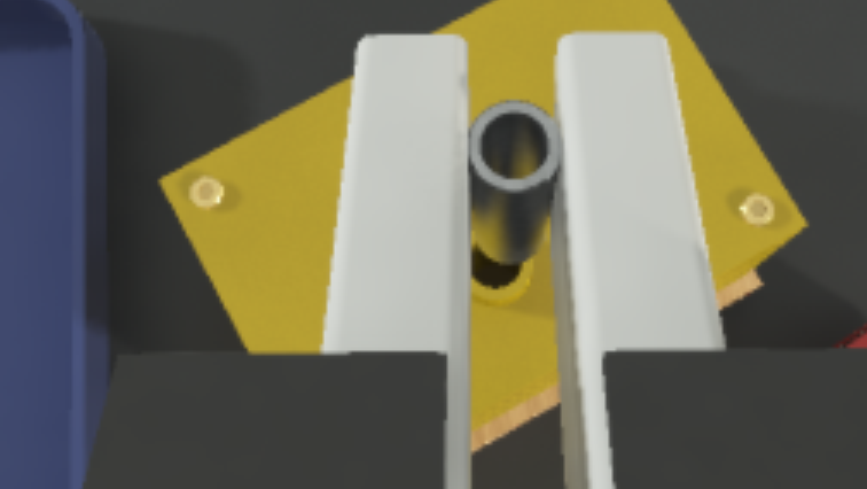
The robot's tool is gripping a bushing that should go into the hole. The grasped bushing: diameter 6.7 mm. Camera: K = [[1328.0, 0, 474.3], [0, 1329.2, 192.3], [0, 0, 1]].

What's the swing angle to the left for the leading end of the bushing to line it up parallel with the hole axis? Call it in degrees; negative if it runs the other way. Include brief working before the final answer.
Leading end at (510,228)
30 mm back along its center line: (514,148)
If it were straight, that would be at (517,148)
The difference has a component of 3.3 px to the left
At about 14.2 px/mm, that's 3.3 / 14.2 = 0.2 mm
Its top leans asin(0.2 / 30) = 0° that way
Answer: 0

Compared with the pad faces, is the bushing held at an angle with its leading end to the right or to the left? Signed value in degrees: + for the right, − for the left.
0

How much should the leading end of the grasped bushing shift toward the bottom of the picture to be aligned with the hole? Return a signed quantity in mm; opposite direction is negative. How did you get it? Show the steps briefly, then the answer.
Leading end at (510,228), hole at (495,261)
Gap along the axis ≈ 65.9 mm
Pushed straight in, it lands at (502,316)
Its miss has a component of 55.0 px toward the bottom of the picture
Scale that way ≈ 7.01 px/mm
Offset = 55.0 / 7.01 = 7.8 mm
Answer: -7.8
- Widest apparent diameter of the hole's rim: 56 px
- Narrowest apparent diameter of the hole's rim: 55 px
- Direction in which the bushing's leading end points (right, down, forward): [0.02, 0.21, 0.98]
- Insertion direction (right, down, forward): [0.01, 0.21, 0.98]
